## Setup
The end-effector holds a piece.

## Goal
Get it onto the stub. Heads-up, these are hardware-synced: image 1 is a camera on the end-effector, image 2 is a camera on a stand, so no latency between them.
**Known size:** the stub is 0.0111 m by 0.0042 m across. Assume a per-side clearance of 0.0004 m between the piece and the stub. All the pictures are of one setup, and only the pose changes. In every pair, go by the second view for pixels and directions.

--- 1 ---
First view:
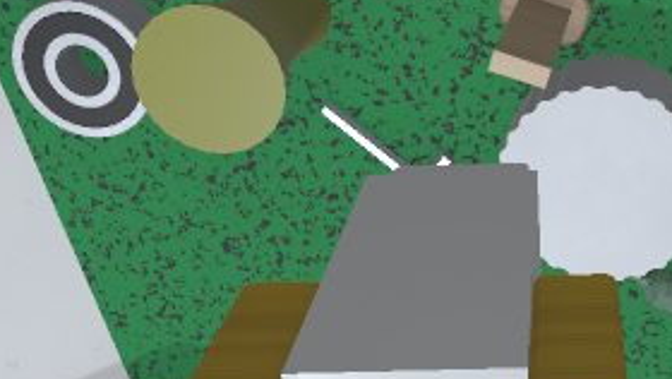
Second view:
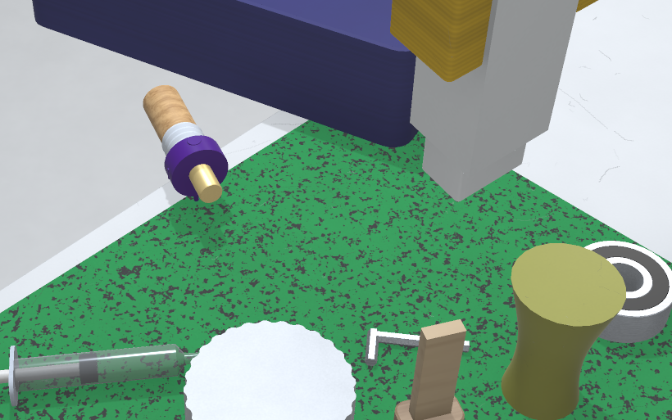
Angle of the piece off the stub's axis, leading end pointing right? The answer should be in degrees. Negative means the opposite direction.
0.1

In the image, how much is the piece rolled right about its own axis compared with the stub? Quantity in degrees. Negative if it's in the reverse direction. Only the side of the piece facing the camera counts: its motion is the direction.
18.7

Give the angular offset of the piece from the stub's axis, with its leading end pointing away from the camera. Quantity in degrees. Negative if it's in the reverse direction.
9.2

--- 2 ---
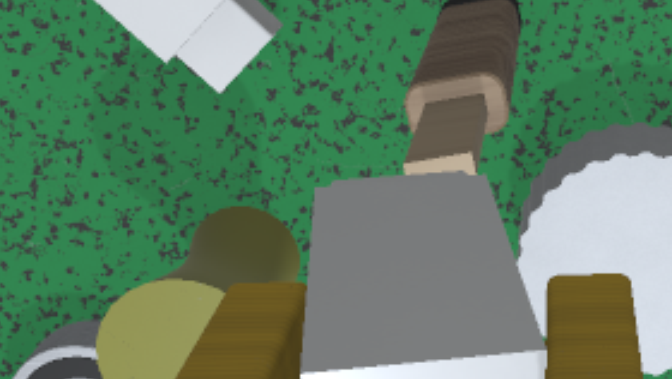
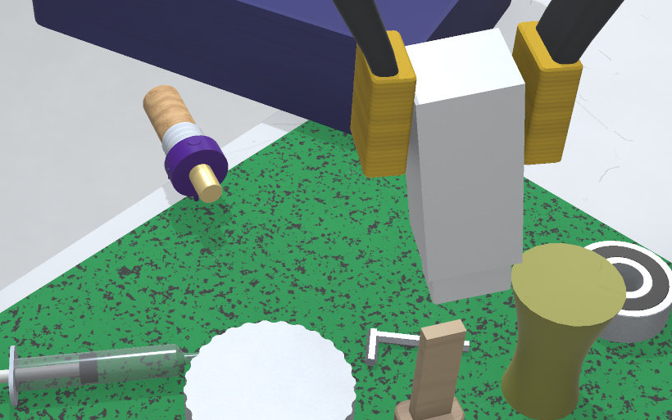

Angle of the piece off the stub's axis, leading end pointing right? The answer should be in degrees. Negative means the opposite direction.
7.9

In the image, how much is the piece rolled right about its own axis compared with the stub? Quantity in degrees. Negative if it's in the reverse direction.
-8.5

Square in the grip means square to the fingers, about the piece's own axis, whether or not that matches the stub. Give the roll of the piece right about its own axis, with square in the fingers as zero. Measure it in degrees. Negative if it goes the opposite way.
0.1

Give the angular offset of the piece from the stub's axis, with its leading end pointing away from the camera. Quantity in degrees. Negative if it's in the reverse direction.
4.8

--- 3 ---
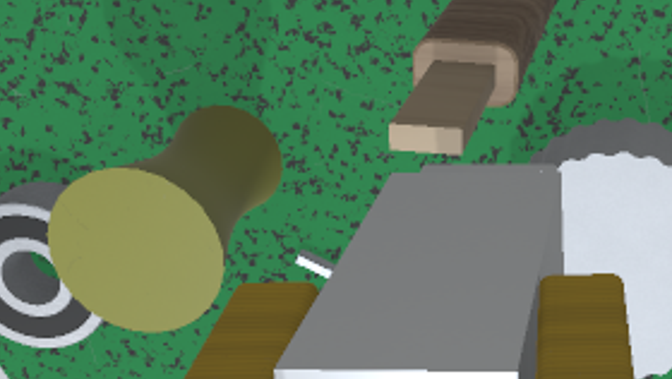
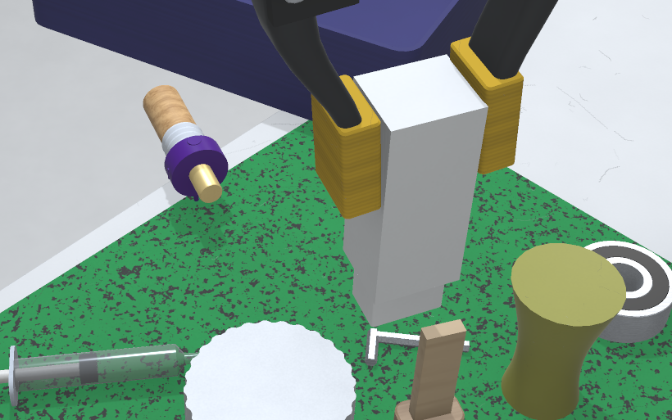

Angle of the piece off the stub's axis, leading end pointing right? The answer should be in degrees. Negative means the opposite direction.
0.4

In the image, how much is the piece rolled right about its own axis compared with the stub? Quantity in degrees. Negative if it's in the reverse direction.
4.3

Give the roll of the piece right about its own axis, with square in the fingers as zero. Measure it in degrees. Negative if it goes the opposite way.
-0.1

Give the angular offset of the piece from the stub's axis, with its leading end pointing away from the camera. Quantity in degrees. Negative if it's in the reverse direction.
2.1
